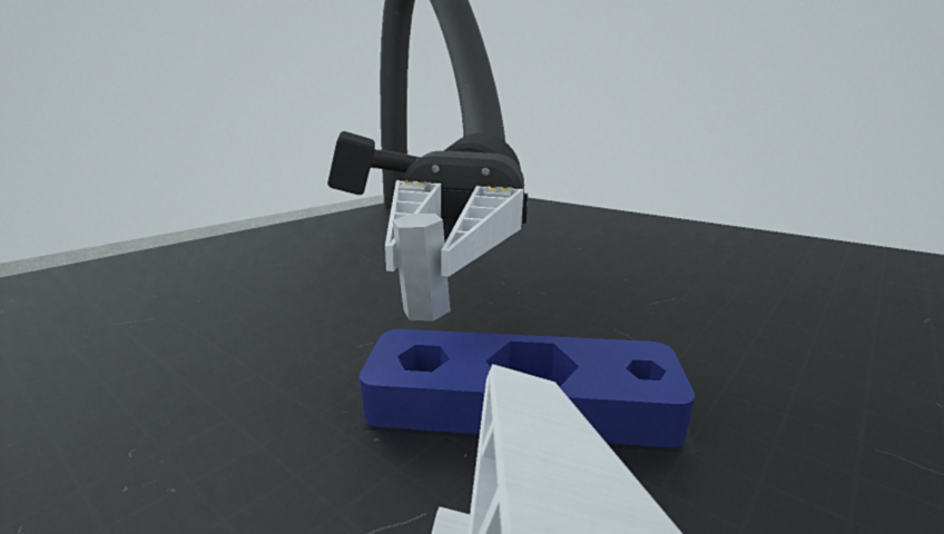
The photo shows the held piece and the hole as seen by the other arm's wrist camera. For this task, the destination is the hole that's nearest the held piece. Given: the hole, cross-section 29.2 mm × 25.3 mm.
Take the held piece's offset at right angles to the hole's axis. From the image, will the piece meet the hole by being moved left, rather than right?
Yes

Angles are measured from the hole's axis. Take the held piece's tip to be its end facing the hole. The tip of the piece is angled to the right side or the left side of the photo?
It is angled to the right side.

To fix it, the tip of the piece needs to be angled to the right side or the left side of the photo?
It needs to be angled to the left side.
